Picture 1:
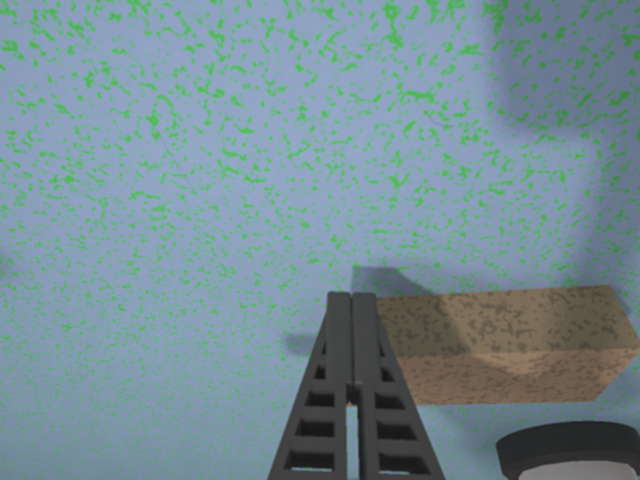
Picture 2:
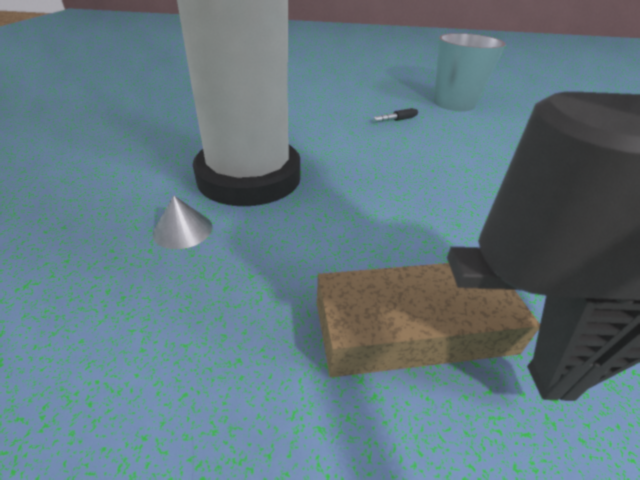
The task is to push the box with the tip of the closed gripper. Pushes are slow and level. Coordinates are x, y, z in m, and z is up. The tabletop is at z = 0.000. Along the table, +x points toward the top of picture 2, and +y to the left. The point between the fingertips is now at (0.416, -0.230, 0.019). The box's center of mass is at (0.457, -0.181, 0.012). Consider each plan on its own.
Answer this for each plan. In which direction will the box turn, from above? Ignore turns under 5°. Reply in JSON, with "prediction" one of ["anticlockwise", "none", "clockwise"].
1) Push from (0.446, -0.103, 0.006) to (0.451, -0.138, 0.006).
{"prediction": "none"}
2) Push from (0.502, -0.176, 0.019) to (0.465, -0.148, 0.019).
{"prediction": "anticlockwise"}
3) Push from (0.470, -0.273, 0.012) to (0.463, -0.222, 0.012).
{"prediction": "none"}
